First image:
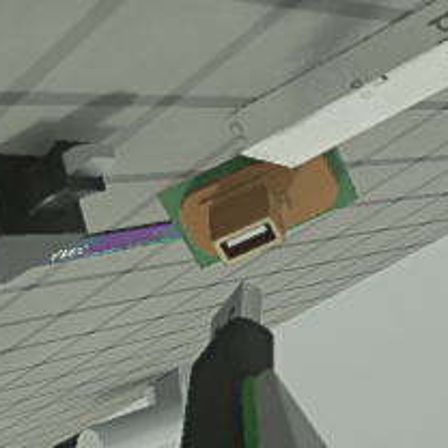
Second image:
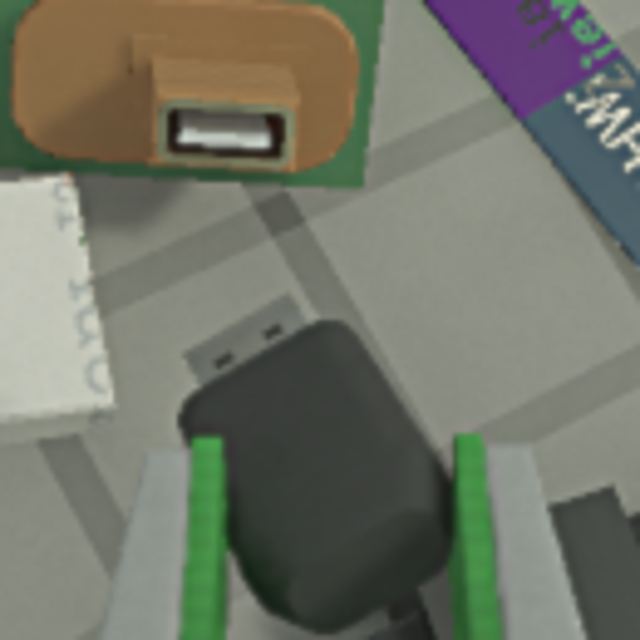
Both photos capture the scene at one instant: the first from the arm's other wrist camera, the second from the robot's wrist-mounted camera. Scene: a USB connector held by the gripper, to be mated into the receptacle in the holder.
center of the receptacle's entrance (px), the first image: [248, 241]
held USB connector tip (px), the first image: [236, 304]
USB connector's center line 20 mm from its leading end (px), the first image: [229, 389]
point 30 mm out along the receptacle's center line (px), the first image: [258, 334]
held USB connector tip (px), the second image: [245, 339]
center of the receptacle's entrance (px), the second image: [226, 133]
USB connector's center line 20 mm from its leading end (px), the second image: [296, 435]
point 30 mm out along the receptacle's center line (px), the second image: [251, 238]
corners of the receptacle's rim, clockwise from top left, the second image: [169, 107], [287, 114], [282, 160], [165, 153]
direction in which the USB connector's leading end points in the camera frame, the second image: [-0.27, -0.42, 0.87]
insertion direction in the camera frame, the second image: [-0.13, -0.42, 0.90]
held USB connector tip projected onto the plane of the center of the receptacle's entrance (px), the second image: [220, 217]
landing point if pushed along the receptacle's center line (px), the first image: [228, 209]
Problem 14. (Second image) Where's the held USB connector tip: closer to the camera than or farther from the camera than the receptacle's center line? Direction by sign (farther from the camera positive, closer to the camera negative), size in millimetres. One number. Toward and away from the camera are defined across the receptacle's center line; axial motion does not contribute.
+9
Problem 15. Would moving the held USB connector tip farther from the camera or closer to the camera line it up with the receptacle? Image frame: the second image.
closer
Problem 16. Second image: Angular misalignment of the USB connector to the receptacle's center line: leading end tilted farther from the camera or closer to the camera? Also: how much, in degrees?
2 degrees closer
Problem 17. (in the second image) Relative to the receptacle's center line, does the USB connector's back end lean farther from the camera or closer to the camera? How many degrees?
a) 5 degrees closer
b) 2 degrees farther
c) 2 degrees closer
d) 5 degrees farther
b
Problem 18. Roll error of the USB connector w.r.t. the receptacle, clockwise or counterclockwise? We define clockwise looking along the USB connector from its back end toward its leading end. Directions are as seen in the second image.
counterclockwise
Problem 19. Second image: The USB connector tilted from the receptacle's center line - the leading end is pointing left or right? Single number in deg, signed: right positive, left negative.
-8
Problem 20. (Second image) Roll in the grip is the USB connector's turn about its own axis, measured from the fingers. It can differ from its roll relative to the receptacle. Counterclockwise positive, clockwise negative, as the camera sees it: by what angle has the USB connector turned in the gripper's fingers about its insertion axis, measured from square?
26°
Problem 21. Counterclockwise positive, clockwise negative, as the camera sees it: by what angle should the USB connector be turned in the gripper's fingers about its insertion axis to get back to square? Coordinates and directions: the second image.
-26°
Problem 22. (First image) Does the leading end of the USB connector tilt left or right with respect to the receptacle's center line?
right
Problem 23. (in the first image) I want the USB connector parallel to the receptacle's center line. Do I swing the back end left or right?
right
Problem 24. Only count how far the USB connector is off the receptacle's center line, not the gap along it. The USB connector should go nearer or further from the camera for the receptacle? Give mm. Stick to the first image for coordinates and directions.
Further, 9 mm.
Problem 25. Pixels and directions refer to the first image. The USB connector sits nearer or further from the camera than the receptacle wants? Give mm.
Nearer, 9 mm.
